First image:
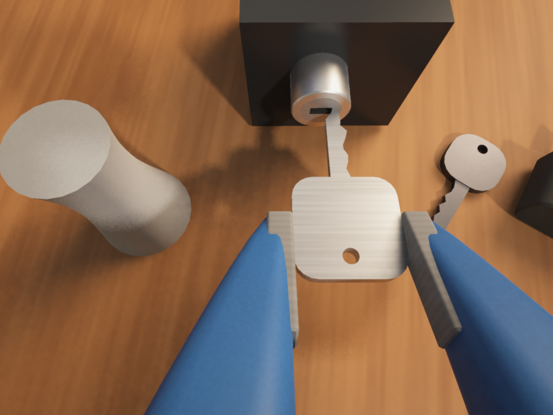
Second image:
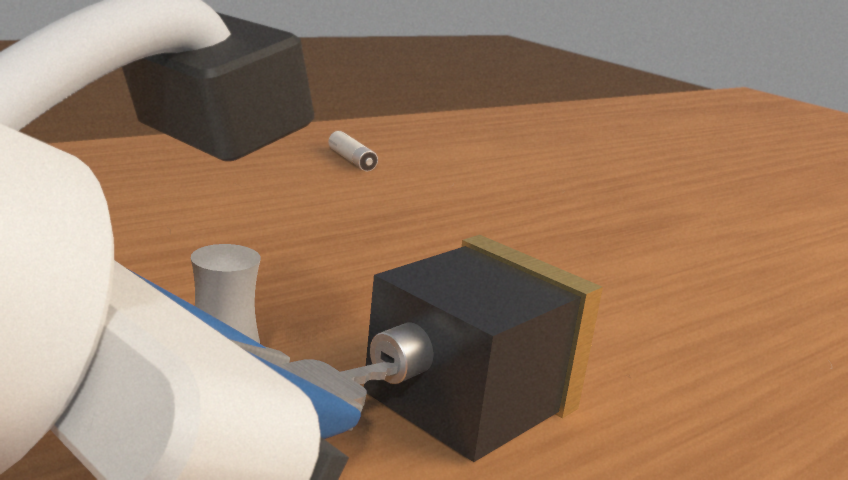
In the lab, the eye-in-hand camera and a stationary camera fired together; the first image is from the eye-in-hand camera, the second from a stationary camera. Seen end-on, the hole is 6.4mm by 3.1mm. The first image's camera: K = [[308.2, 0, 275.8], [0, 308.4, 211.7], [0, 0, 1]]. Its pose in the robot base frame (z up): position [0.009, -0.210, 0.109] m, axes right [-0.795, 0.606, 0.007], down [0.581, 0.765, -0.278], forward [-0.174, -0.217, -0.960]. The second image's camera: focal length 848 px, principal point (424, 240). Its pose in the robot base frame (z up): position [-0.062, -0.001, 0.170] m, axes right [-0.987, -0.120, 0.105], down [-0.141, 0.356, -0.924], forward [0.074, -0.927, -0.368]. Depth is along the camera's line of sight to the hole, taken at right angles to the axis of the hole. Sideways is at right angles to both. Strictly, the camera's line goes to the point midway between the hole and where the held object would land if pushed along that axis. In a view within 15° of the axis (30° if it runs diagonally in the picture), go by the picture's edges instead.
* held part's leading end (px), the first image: (334, 114)
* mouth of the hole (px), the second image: (387, 358)
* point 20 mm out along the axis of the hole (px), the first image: (324, 173)
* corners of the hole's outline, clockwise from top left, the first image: (310, 107), (332, 107), (330, 113), (309, 113)
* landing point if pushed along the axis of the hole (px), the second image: (396, 367)
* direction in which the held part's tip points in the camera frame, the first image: [0.00, -0.91, 0.42]
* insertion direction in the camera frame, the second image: [0.69, -0.20, 0.70]
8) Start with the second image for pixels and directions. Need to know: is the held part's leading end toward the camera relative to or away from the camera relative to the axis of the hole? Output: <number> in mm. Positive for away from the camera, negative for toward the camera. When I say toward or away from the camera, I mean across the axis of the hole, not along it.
-2.4
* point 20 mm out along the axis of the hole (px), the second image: (341, 377)
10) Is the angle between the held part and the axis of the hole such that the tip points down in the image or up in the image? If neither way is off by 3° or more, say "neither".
down
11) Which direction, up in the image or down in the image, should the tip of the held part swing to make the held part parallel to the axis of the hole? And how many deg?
up, 7°
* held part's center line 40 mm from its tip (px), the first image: (347, 241)
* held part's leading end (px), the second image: (395, 368)
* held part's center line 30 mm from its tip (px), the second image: (325, 384)
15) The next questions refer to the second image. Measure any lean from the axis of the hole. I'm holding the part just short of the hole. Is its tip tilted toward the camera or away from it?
Away from the camera.
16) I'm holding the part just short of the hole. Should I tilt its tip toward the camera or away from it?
Toward the camera.
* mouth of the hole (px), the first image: (320, 110)
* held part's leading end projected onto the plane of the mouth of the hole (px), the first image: (334, 113)
